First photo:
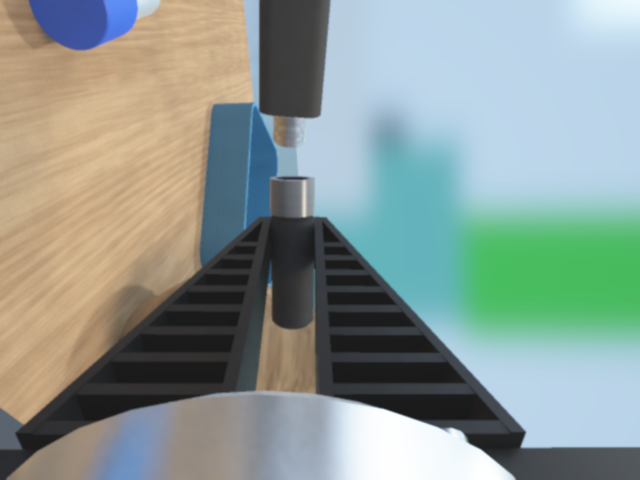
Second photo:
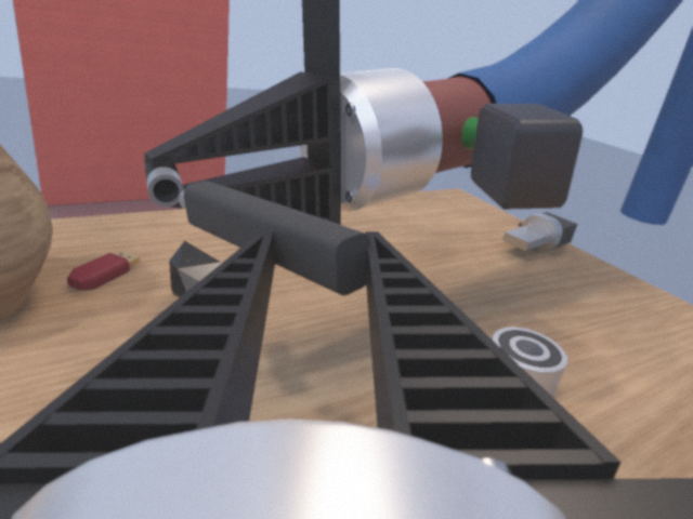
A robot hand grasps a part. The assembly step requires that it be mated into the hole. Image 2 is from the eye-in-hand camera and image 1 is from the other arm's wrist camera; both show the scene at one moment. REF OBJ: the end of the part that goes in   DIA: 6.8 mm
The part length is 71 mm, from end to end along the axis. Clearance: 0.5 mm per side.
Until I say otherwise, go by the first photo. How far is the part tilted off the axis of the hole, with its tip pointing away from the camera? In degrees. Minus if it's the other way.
22
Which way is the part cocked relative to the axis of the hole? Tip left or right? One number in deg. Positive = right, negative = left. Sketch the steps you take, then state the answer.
Tip at (288, 141)
20 mm back along its center line: (293, 42)
If it were straight, that would be at (288, 40)
The difference has a component of 4.8 px right
At about 5.11 px/mm, that's 4.8 / 5.11 = 0.9 mm
Its back end leans asin(0.9 / 20) = 3° that way, so its tip points left
Answer: -3
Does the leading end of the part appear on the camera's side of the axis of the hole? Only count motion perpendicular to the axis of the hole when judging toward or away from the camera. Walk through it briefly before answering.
The first photo: tip at (288, 141), hole at (292, 178)
The second photo: tip at (189, 198), hole at (166, 190)
Let g be the gap along the axis, d the offset away from the first photo's camera, and s the offset to the right in the first photo
s ≈ -0.8 mm
In the first photo it looks 7.8 mm out along the axis: 0.99 g + 0.11 d = 7.8
In the second photo it looks 6.0 mm across the axis (right is positive): -1.0 d + 0.02 s = 6.0
Solving: g = 8.5 mm, d = -6.0 mm
Answer: Yes
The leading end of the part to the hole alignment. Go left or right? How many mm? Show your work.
Tip at (288, 141), hole at (292, 178)
Gap along the axis ≈ 8.6 mm
Pushed straight in, it lands at (289, 181)
Its miss has a component of 3.5 px left
Scale that way ≈ 4.44 px/mm
Offset = 3.5 / 4.44 = 0.8 mm
Answer: 0.8 mm right
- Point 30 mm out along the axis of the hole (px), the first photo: (292, 38)
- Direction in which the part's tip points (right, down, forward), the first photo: [-0.08, 0.80, 0.59]
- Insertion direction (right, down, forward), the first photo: [-0.01, 0.97, 0.25]
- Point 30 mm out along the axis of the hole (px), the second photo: (174, 225)
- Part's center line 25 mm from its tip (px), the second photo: (233, 216)
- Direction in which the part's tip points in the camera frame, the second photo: [-0.68, -0.28, 0.68]
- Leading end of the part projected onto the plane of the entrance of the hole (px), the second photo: (186, 190)
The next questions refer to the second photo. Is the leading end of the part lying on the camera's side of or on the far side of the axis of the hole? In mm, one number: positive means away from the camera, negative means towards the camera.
1.2
